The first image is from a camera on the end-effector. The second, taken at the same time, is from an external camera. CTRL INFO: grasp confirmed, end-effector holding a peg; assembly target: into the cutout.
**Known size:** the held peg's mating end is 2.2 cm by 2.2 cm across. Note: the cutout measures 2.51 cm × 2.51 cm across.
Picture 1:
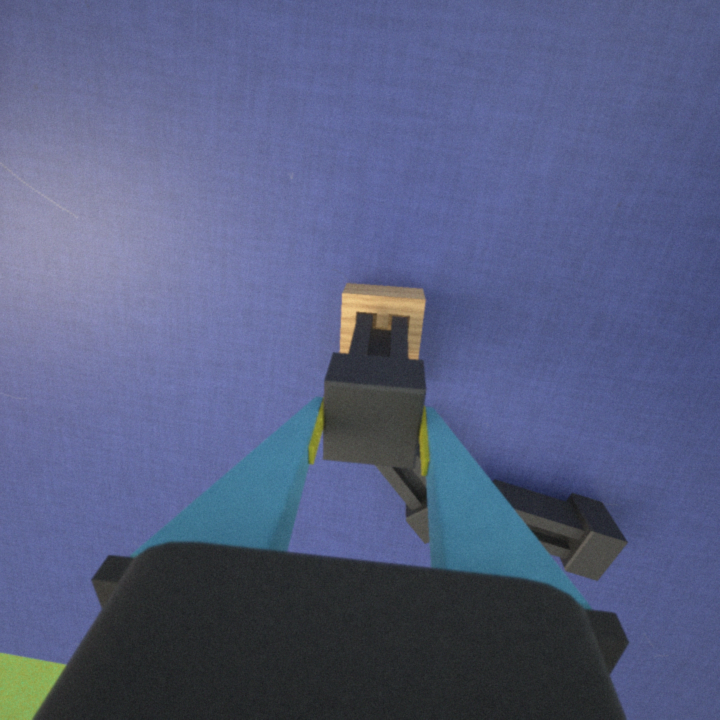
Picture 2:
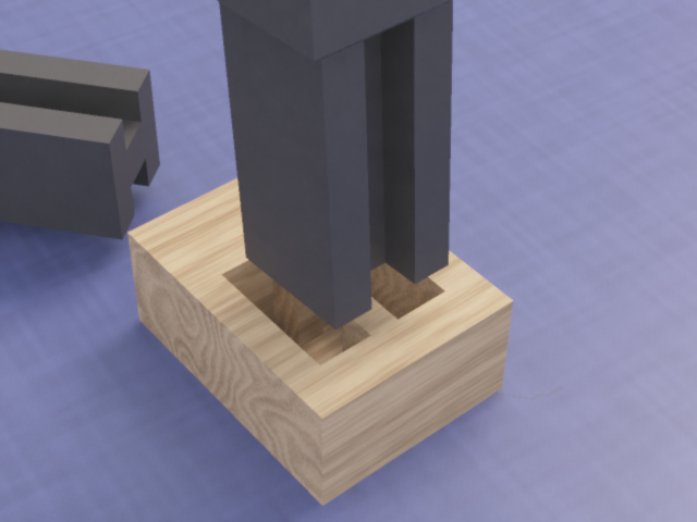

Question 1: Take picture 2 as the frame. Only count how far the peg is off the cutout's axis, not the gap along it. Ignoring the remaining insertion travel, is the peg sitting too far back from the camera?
No.
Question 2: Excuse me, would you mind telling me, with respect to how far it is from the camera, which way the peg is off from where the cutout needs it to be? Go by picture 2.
Too near the camera
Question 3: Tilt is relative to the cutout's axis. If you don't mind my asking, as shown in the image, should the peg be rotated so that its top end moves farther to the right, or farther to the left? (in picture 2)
Its top end should move 2.4° farther to the right.
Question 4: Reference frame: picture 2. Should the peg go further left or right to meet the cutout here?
left
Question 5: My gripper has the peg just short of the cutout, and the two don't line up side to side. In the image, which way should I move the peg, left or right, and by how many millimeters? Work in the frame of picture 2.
Left, 2.1 mm
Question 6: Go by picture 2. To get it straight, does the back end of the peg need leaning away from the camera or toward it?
Toward the camera
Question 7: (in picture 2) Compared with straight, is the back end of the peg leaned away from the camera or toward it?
Away from the camera
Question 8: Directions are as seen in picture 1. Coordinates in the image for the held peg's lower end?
(380,337)
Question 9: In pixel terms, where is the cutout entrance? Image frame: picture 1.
(380,338)
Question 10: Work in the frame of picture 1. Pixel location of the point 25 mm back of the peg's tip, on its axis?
(378,363)
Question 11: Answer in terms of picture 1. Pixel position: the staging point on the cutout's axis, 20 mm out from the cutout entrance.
(379,355)
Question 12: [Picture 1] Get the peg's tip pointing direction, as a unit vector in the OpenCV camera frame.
[0.09, -0.46, 0.88]
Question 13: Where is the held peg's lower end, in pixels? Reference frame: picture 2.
(346,261)
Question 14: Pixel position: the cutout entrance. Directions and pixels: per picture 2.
(332,282)
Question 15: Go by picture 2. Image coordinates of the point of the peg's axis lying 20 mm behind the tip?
(341,153)
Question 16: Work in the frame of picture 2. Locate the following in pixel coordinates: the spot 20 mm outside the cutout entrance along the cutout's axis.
(333,185)
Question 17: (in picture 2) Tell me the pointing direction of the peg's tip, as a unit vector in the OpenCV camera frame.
[0.03, 0.77, 0.64]
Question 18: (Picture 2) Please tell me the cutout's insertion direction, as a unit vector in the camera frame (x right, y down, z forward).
[-0.01, 0.73, 0.68]
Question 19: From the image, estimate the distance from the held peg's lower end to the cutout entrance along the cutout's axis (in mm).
6.9 mm
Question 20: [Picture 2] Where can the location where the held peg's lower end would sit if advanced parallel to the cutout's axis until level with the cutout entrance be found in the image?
(346,293)
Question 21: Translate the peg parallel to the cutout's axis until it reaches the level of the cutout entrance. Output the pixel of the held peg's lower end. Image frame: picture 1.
(381,332)
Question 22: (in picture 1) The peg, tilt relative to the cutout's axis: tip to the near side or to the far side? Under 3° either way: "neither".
Near side
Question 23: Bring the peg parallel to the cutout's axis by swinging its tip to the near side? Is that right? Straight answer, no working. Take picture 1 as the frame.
No
